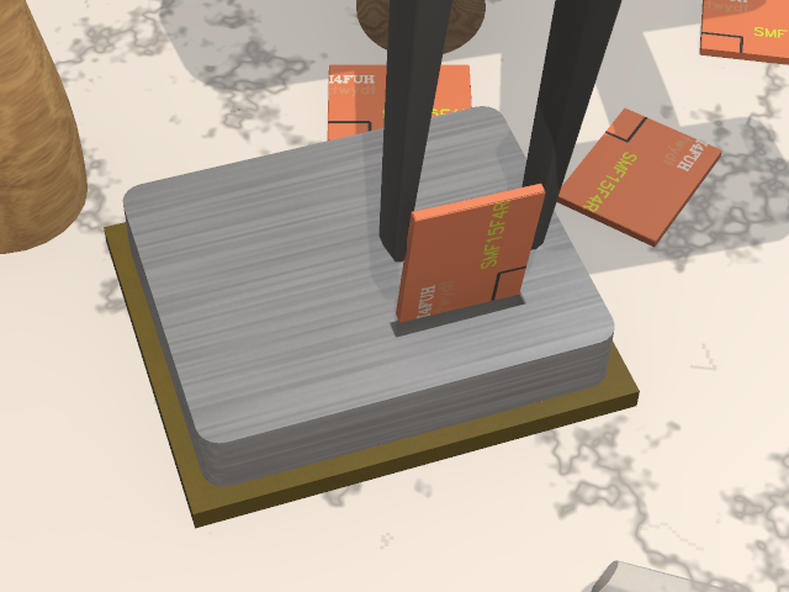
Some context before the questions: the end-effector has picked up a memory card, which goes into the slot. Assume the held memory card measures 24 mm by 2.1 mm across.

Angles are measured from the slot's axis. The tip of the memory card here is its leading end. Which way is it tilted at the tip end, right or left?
left

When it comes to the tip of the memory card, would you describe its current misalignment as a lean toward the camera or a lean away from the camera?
Away

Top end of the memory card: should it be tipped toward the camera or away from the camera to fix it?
away

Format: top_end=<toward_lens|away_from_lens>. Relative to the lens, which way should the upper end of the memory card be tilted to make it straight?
top_end=away_from_lens
